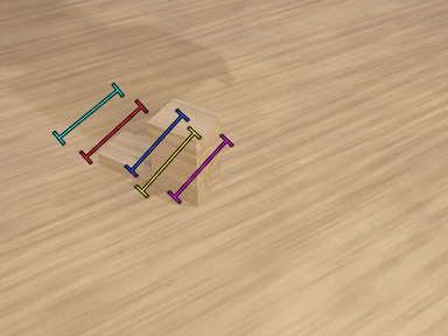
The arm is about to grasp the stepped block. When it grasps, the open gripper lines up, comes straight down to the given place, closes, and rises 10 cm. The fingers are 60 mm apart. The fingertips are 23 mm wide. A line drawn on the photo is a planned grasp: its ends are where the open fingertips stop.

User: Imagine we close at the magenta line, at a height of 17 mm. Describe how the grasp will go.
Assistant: It's held firmly, and lifts cleanly.
